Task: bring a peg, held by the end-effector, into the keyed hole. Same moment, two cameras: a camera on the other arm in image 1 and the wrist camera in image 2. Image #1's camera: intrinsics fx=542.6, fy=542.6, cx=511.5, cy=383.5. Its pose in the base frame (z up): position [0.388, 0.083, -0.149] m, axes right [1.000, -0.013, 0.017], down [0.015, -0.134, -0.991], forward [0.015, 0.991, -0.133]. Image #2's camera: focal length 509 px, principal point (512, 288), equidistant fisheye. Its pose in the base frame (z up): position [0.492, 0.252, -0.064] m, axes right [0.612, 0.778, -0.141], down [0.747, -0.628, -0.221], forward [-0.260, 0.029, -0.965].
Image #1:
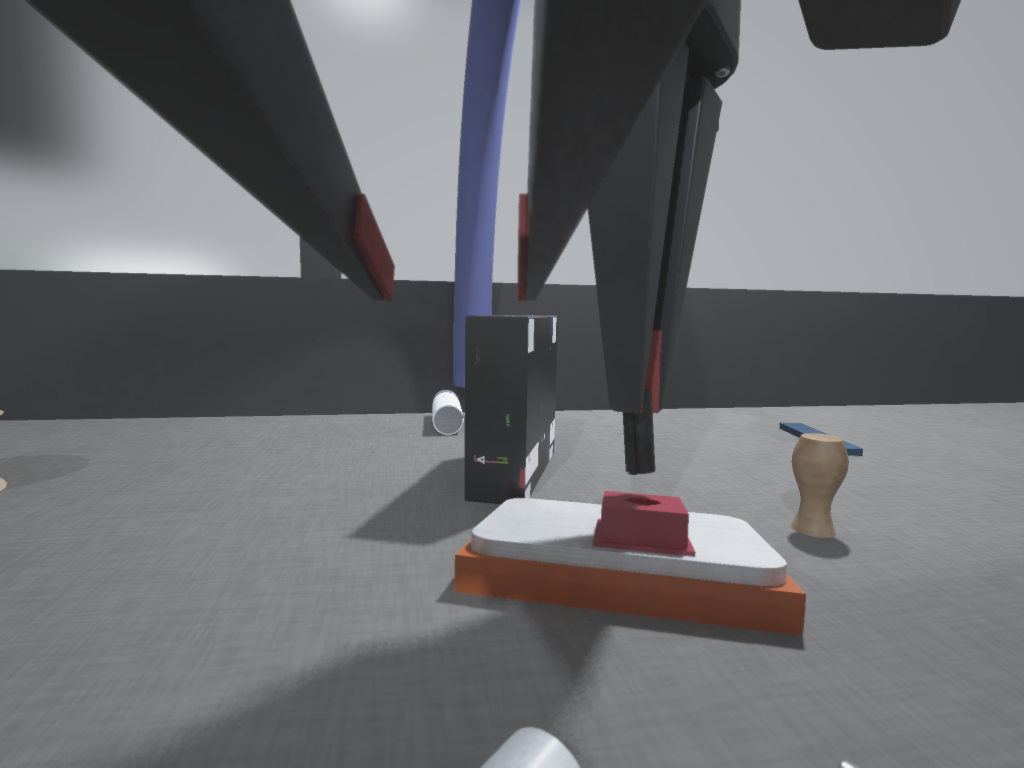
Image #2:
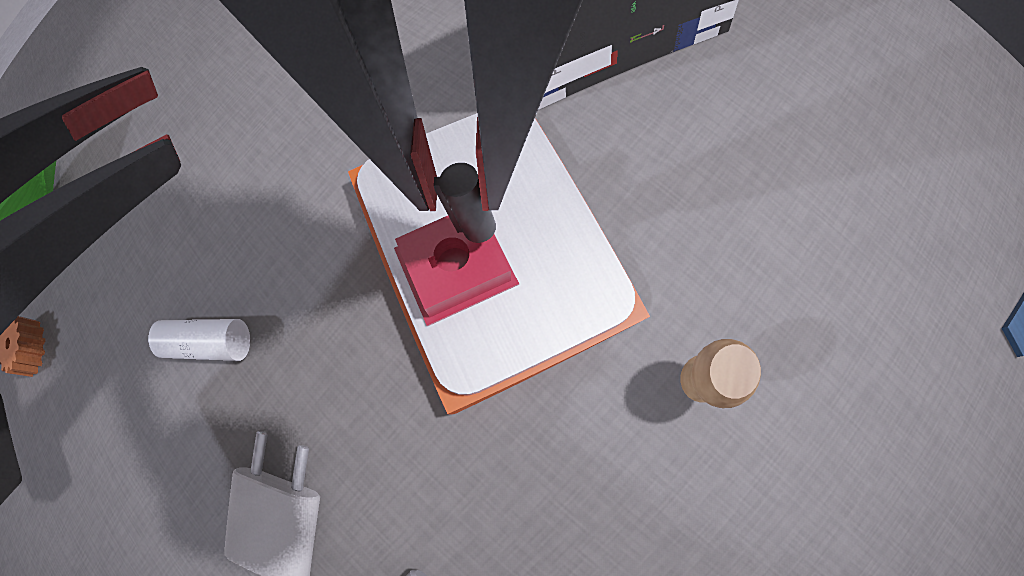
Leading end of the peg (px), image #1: (640, 470)
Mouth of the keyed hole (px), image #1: (642, 501)
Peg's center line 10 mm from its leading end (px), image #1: (639, 441)
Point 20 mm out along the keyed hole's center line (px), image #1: (645, 438)
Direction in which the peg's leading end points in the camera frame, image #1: [0.06, 1.00, 0.06]
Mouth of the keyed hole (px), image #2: (451, 254)
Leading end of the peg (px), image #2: (479, 227)
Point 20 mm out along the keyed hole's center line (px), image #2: (443, 228)
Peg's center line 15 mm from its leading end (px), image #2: (468, 203)
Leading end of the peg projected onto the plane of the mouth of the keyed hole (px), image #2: (481, 238)
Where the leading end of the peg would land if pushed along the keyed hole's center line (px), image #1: (639, 495)

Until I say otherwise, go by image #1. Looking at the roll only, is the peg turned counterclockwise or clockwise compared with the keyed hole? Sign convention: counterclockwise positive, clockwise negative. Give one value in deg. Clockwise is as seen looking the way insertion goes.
-25

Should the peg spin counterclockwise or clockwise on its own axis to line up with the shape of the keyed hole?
Counterclockwise

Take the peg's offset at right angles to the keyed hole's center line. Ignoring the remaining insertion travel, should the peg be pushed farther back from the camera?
No.

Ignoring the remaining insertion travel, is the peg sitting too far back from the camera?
Yes.

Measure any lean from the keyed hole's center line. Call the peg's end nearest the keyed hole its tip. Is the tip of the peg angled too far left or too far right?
Too far right

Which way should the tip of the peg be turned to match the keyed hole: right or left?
Left

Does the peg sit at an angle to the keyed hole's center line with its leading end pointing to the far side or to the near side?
Far side

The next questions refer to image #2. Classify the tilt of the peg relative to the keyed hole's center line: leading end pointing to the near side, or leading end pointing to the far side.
Near side
